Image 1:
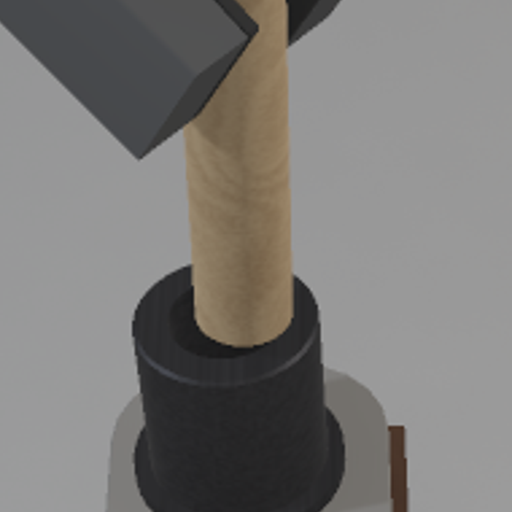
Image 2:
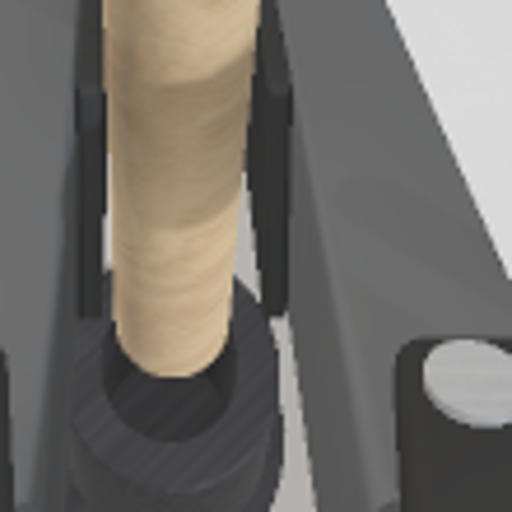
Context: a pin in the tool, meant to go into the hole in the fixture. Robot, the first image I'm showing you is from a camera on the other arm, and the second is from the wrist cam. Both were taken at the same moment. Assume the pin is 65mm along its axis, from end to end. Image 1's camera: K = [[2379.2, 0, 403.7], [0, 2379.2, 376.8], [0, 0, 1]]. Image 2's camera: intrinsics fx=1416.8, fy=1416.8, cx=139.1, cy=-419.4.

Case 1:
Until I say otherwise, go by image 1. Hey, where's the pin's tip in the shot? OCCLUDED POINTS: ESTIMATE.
(244, 315)
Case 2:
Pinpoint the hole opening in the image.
(225, 318)
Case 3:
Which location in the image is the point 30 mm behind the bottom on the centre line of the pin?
(235, 108)
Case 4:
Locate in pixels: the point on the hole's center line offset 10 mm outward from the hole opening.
(218, 252)
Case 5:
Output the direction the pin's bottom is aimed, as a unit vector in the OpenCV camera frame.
[-0.02, 0.69, 0.73]
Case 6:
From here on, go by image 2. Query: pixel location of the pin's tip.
(171, 319)
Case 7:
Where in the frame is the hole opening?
(169, 364)
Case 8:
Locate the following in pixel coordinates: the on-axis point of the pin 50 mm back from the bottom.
(179, 43)
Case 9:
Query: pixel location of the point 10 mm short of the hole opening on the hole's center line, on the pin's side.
(170, 328)
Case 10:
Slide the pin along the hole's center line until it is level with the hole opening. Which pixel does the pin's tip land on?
(171, 327)
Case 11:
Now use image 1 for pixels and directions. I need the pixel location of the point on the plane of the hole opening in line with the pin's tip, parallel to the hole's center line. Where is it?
(245, 331)
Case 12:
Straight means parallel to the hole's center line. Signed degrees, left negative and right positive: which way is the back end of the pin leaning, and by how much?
+2°
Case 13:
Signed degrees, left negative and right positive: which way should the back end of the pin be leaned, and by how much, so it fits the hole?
-2°
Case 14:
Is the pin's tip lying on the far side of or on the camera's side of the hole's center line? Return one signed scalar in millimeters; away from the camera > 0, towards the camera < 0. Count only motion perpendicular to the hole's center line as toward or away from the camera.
-2.5
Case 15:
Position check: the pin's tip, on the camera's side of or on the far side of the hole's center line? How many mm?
Camera's side, 2.5 mm
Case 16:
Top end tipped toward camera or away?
toward
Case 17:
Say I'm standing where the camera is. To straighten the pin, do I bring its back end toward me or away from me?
Away
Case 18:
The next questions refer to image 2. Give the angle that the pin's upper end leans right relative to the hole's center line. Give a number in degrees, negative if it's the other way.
0
